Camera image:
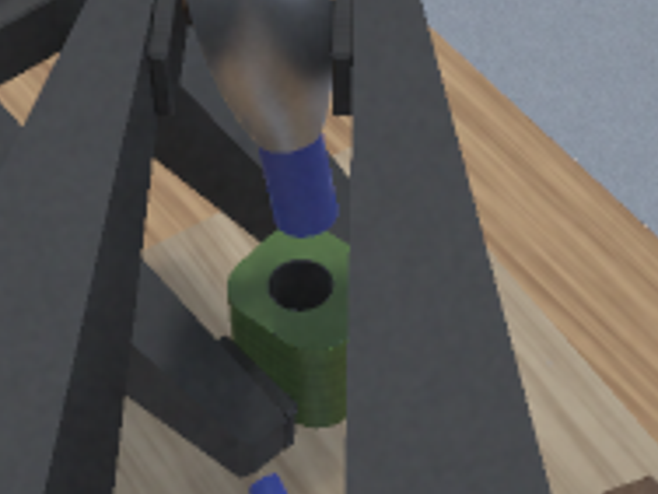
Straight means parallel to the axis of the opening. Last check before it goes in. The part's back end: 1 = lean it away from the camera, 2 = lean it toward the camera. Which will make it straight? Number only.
2
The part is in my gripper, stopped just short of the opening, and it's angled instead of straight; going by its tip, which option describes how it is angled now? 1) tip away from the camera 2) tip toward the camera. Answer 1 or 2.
2
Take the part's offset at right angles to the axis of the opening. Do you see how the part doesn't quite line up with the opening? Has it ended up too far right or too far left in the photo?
It's ended up too far right.
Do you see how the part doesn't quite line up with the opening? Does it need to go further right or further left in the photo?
It needs to go further left.
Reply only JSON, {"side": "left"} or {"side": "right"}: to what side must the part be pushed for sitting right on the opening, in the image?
{"side": "left"}
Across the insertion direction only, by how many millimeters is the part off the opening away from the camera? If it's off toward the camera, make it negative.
-1.7 mm
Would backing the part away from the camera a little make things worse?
No
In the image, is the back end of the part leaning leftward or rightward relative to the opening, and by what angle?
Leftward, 8°
